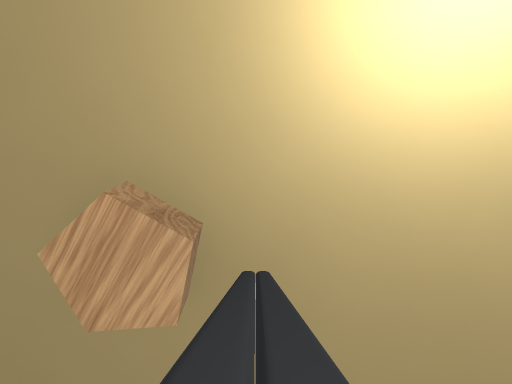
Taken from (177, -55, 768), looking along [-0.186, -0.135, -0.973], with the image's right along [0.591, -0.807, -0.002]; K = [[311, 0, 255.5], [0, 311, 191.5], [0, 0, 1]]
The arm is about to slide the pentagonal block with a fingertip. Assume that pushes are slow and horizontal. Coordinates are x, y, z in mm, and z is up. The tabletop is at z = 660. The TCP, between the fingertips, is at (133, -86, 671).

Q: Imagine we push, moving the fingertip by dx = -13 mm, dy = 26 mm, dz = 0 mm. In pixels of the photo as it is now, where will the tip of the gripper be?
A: (170, 268)

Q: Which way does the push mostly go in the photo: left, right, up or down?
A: left

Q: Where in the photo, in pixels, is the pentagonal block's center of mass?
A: (130, 259)

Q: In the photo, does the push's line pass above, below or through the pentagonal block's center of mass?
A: Through it

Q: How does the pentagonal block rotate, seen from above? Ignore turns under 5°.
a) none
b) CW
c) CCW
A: a
